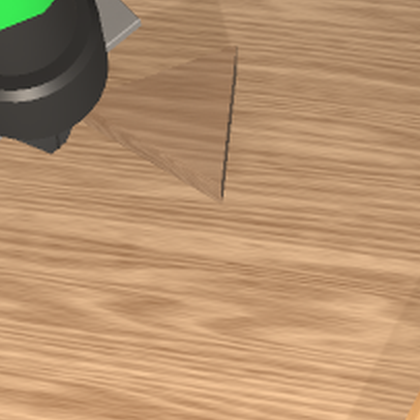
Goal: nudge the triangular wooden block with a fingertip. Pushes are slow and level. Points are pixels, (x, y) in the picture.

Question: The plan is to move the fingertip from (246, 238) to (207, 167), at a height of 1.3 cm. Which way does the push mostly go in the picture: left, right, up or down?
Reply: up

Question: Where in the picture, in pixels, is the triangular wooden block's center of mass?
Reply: (179, 120)

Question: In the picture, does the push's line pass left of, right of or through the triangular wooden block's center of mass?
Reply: Through it

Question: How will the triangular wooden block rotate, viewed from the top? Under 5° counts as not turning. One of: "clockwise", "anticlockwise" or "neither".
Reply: neither
